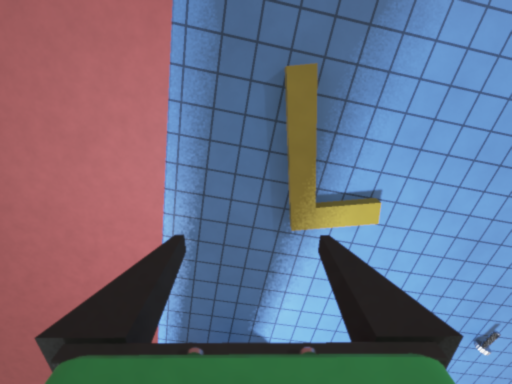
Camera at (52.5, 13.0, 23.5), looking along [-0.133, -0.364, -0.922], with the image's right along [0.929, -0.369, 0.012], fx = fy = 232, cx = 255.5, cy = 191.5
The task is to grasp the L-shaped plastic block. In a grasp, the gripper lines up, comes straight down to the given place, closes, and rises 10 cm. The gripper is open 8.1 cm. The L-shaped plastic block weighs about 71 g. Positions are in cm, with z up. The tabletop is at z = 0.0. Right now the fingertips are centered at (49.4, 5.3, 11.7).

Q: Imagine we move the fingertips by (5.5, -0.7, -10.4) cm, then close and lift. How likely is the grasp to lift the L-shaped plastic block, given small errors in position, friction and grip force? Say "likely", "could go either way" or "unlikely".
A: could go either way

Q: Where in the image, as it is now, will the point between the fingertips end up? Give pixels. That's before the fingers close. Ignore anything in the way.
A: (306, 169)

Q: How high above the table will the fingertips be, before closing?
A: 1.3 cm

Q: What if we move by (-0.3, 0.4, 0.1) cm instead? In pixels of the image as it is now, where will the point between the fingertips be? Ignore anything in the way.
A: (245, 240)

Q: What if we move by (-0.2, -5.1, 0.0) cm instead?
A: (278, 301)

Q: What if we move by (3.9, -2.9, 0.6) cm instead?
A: (329, 265)

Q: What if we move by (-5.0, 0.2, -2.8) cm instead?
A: (189, 239)

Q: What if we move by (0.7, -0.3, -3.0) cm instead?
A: (263, 218)

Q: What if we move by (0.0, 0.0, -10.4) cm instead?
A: (252, 182)

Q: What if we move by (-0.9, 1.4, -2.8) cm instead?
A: (233, 208)

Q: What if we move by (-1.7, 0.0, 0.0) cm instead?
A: (226, 251)
